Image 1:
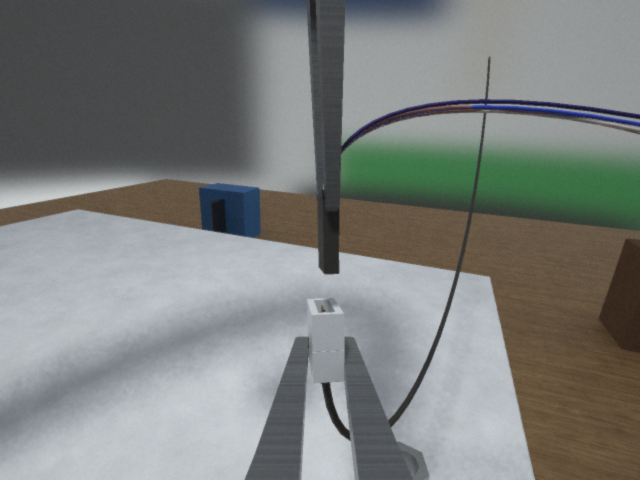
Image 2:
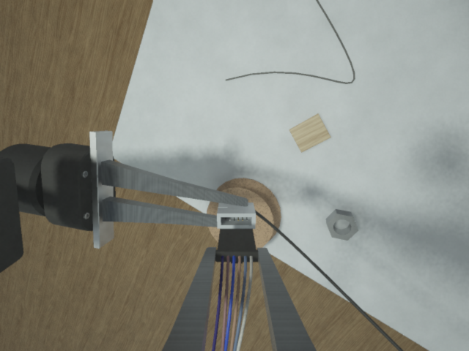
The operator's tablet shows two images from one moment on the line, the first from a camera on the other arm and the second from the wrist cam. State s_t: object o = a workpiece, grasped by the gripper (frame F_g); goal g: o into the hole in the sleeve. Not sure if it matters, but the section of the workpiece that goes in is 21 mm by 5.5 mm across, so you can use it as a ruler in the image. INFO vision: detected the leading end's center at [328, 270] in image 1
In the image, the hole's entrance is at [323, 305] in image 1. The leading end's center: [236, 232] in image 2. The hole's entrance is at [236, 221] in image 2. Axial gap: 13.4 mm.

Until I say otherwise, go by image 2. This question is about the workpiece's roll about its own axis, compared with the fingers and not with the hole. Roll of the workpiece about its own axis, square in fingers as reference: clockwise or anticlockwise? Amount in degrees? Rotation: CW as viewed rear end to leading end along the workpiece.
0.0°

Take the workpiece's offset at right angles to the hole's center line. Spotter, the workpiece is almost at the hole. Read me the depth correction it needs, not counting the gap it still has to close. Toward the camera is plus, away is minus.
+1.9 mm
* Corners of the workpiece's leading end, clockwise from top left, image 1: [318, 267], [331, 267], [339, 274], [324, 274]
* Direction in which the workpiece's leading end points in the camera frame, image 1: [0.02, 1.00, 0.04]
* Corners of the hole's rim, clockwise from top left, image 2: [220, 217], [252, 217], [251, 225], [220, 225]
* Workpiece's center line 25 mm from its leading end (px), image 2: [236, 252]
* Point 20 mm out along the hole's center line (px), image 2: [236, 234]
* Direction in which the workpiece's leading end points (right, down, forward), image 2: [0.00, -0.22, 0.98]
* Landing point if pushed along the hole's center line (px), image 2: [236, 223]
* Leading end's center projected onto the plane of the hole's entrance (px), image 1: [328, 305]

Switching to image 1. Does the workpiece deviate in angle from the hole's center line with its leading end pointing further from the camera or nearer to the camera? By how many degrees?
0.0°
